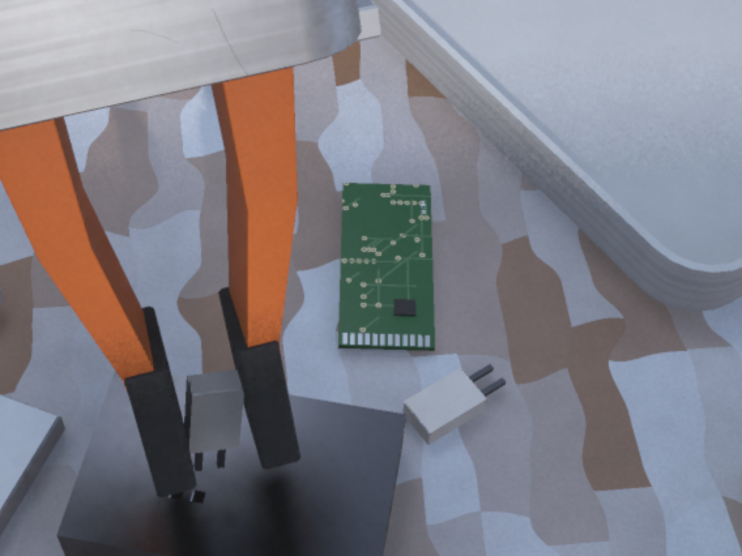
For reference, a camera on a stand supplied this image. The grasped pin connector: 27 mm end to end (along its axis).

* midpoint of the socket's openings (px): [187, 494]
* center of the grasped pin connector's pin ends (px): [209, 467]
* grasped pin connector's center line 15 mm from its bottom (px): [212, 420]
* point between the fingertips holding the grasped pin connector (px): [221, 442]
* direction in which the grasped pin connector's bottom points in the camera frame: [-0.12, 0.78, 0.62]
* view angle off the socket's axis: 27 degrees
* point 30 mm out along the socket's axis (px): [175, 430]
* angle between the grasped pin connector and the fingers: 16 degrees
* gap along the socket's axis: 10 mm
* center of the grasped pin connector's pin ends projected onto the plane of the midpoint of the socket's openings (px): [212, 487]
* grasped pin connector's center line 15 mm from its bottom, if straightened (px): [204, 434]
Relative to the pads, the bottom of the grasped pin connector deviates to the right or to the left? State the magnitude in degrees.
12 degrees left
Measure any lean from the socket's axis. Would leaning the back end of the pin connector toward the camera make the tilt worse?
No
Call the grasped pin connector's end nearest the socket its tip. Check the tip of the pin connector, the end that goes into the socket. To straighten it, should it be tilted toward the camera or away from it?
Away from it
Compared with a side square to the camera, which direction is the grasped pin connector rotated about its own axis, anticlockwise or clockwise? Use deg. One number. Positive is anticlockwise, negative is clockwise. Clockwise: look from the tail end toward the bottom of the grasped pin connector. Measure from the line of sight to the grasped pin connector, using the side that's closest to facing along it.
+15
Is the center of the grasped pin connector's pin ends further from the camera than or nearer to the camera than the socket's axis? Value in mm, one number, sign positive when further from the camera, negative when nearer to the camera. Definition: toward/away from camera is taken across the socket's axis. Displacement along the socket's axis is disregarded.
+1
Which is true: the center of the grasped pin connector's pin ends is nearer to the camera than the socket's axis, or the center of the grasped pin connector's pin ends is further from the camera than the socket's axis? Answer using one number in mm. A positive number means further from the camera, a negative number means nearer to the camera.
+1
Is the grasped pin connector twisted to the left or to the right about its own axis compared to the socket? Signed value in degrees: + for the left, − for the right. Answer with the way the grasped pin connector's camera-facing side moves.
-26
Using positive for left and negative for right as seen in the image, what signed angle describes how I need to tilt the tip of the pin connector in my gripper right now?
-9°
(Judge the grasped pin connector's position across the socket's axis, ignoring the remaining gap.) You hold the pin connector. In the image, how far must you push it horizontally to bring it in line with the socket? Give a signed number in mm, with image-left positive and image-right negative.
+6 mm
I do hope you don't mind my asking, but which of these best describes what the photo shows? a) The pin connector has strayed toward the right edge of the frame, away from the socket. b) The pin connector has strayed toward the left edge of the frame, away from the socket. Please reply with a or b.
a
